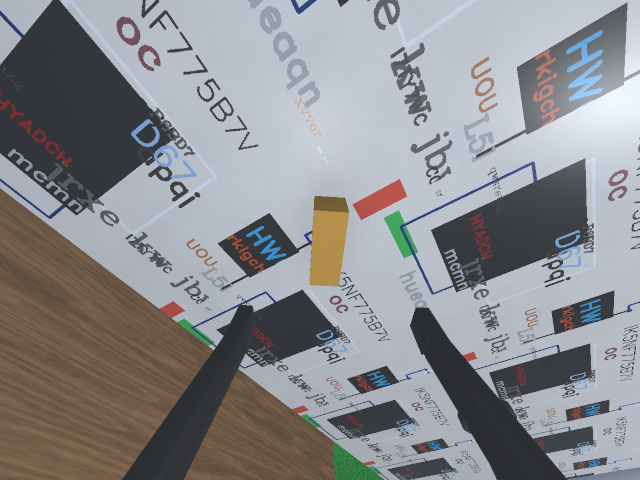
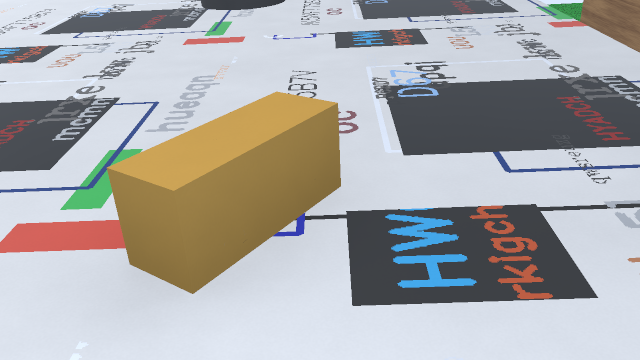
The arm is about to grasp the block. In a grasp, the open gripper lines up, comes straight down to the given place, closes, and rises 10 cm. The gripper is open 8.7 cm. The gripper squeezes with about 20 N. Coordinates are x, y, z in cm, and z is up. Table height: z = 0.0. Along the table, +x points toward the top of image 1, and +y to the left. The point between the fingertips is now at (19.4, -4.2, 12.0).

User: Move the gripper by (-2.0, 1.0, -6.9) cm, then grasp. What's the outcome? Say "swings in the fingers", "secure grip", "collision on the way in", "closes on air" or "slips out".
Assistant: closes on air

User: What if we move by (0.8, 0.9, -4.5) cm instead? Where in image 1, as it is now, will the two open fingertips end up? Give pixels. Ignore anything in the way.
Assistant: (255, 257) and (380, 258)

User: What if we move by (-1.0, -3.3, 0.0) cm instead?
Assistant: (315, 327) and (466, 329)
